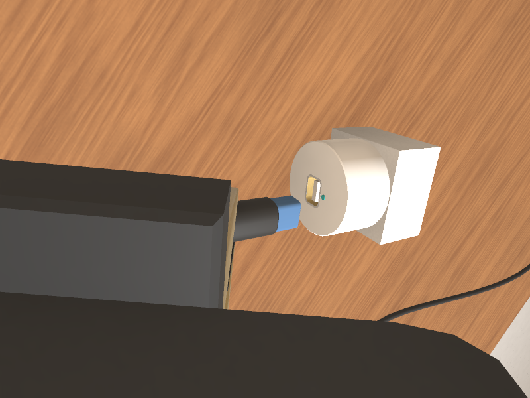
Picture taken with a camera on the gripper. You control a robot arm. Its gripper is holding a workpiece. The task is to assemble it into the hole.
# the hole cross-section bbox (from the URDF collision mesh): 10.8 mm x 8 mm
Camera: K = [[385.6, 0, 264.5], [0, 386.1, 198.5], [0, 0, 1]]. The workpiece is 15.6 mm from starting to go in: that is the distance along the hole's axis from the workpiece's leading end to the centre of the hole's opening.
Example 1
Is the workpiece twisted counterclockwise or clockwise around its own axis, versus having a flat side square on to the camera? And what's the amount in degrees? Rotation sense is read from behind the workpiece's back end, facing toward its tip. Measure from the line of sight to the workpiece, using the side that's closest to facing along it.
clockwise, 30.4 degrees

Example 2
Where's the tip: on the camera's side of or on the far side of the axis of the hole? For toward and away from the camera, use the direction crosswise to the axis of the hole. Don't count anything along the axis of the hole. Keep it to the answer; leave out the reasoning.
camera's side

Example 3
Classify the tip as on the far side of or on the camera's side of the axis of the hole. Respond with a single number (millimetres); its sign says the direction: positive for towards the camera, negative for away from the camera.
7.8

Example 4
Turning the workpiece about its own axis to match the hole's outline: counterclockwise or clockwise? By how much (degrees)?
counterclockwise, 2.6 degrees

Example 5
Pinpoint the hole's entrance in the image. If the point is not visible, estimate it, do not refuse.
(313, 191)

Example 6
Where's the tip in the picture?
(293, 211)

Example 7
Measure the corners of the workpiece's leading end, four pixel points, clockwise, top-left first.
(289, 193), (302, 202), (298, 229), (286, 219)

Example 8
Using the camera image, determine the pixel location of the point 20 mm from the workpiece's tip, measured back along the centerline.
(244, 219)

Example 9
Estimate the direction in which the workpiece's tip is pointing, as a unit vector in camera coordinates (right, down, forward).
[0.86, -0.12, 0.49]

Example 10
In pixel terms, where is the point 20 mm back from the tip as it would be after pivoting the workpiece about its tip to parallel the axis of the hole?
(244, 219)

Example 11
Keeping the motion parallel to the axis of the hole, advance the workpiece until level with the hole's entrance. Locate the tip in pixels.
(327, 205)
